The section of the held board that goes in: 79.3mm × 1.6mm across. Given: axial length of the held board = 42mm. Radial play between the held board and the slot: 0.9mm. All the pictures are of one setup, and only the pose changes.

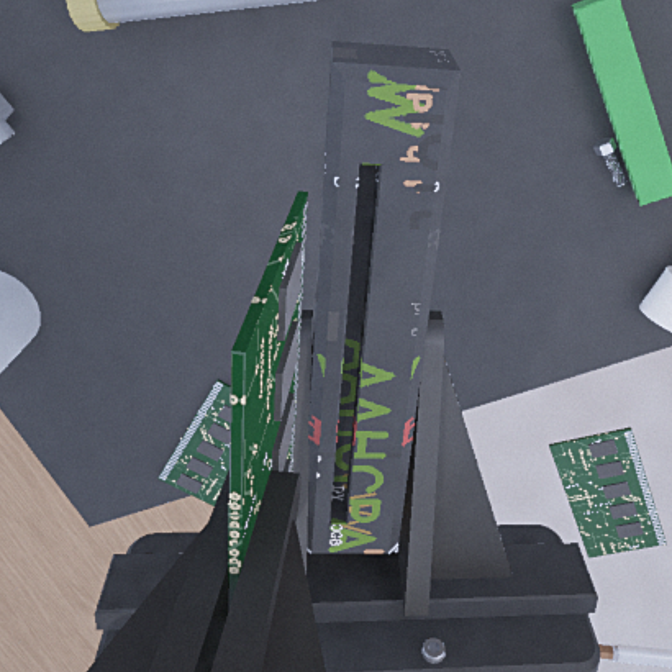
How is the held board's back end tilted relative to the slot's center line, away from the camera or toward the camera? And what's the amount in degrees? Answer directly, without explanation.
toward, 1 degree
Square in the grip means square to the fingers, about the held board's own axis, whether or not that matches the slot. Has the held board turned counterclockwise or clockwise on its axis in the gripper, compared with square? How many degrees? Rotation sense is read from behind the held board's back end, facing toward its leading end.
0 degrees
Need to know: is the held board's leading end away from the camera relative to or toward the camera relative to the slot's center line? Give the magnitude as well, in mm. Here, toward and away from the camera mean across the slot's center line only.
away, 1.4 mm
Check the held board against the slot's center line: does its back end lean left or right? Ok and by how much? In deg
left, 8 degrees
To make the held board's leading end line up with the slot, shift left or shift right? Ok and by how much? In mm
right, 10.8 mm
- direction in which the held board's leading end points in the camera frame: [0.05, -0.38, 0.92]

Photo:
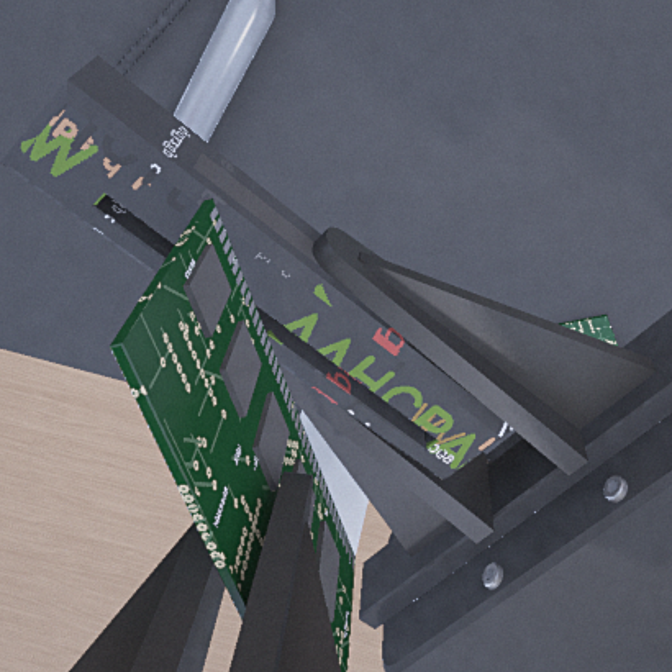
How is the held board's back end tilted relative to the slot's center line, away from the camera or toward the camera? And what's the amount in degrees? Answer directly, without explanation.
toward, 5 degrees
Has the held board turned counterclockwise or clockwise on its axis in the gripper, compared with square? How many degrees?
counterclockwise, 22 degrees
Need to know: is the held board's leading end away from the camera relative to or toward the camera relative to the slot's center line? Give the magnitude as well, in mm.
away, 5.4 mm
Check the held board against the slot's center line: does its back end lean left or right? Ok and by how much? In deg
left, 1 degree
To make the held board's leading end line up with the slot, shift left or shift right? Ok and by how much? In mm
left, 3.8 mm
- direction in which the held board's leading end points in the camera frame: [0.01, -0.34, 0.94]

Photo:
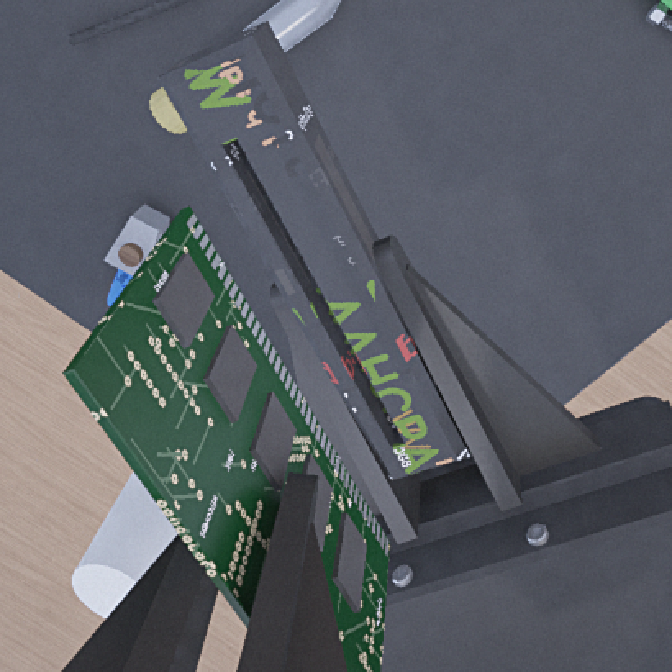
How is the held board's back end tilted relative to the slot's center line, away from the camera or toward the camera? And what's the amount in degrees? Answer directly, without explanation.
0 degrees
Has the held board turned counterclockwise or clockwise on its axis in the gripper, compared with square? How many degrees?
counterclockwise, 30 degrees
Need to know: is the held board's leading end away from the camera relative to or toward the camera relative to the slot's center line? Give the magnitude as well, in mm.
away, 0.4 mm
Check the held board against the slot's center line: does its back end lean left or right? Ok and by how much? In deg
0 degrees
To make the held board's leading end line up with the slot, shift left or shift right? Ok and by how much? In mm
right, 0.5 mm
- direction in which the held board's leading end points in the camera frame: [0.05, -0.38, 0.92]

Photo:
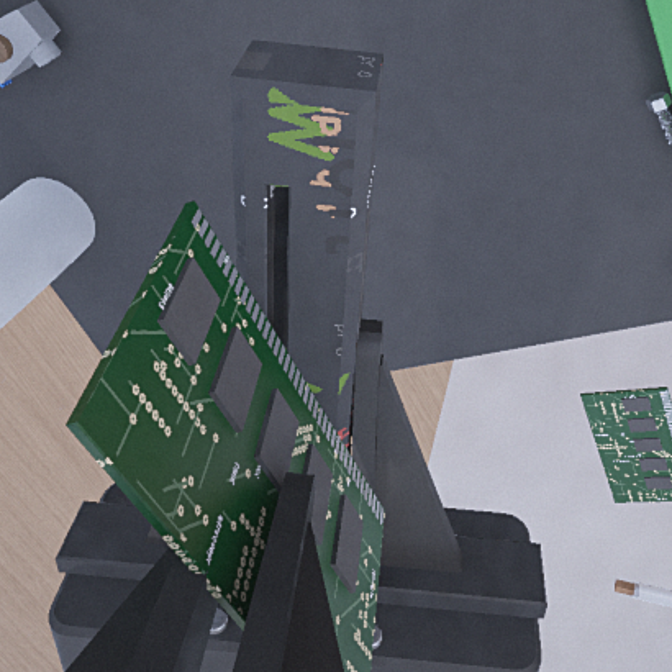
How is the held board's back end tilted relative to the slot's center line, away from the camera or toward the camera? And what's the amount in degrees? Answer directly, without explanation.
0 degrees
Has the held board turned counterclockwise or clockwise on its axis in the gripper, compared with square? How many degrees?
counterclockwise, 26 degrees
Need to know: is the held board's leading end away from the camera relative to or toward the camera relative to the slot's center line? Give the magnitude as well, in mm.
toward, 1.7 mm
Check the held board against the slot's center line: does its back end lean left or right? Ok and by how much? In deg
0 degrees
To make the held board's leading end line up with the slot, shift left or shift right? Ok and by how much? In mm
left, 3.9 mm
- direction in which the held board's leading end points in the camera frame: [0.07, -0.52, 0.85]

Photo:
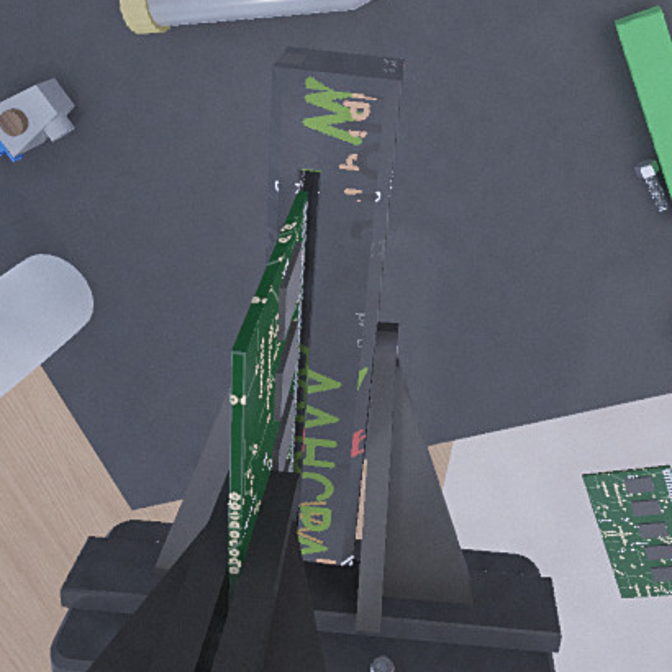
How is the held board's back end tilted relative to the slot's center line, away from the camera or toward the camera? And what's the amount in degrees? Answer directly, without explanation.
0 degrees
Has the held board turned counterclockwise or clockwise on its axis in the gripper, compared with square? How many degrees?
0 degrees
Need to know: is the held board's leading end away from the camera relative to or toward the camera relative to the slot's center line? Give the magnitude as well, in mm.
0.0 mm
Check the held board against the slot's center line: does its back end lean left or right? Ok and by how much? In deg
0 degrees
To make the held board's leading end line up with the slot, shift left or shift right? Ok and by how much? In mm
0.0 mm
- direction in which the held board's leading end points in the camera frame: [0.05, -0.38, 0.92]

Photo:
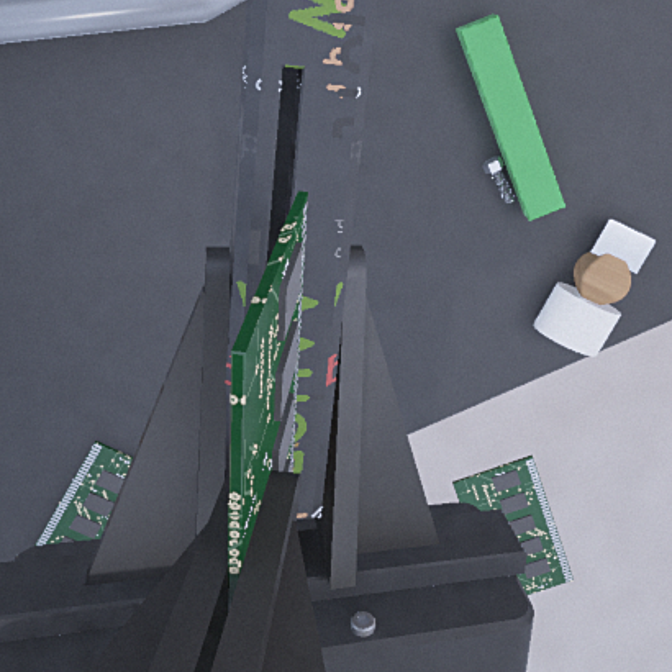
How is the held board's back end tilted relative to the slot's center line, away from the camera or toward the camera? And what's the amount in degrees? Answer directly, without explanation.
away, 4 degrees
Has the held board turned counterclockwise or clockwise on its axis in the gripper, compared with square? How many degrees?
0 degrees
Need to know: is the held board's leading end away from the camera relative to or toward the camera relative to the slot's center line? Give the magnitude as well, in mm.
away, 17.1 mm
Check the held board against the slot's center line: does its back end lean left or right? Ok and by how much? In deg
left, 18 degrees
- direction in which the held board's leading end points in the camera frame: [0.05, -0.38, 0.92]

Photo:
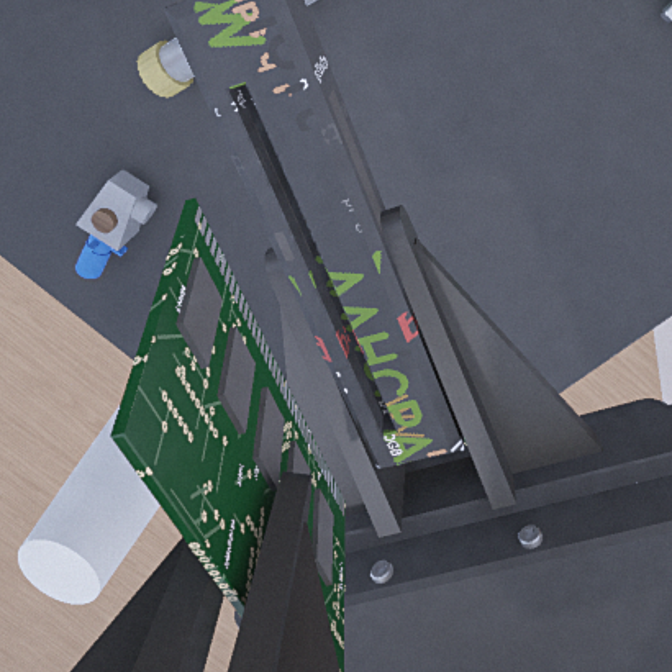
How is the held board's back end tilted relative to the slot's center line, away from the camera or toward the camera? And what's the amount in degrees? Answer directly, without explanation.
away, 8 degrees
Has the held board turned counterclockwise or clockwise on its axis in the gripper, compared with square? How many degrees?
counterclockwise, 19 degrees
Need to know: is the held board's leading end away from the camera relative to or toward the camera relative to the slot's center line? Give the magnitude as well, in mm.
away, 9.9 mm
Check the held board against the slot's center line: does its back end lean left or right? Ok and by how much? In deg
right, 8 degrees
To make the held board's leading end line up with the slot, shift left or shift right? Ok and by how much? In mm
right, 2.3 mm
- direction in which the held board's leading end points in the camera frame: [-0.05, -0.54, 0.84]

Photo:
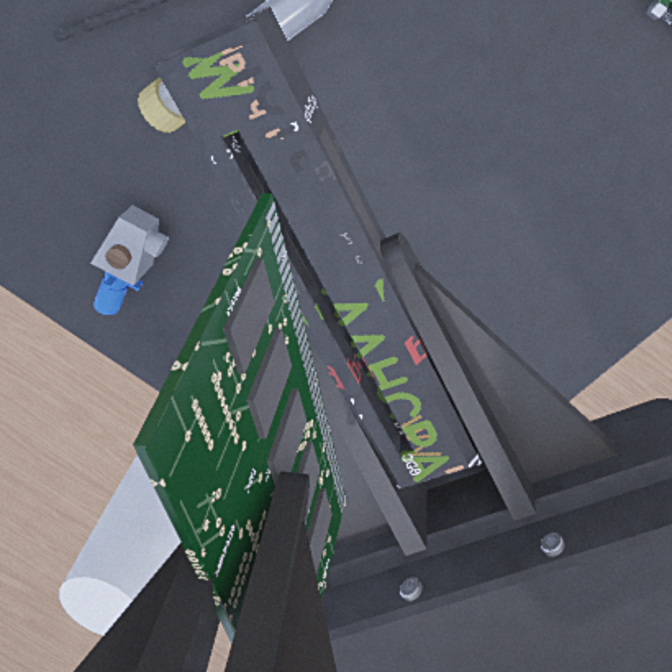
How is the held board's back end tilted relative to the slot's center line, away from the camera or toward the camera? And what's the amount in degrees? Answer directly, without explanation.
away, 15 degrees
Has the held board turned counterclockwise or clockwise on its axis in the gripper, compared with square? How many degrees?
counterclockwise, 10 degrees
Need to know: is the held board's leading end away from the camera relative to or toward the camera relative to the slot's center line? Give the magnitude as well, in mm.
toward, 0.6 mm
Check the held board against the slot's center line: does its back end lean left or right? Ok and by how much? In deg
left, 5 degrees
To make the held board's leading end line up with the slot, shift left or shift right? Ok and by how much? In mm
right, 0.2 mm
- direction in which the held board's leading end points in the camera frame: [0.17, -0.58, 0.80]
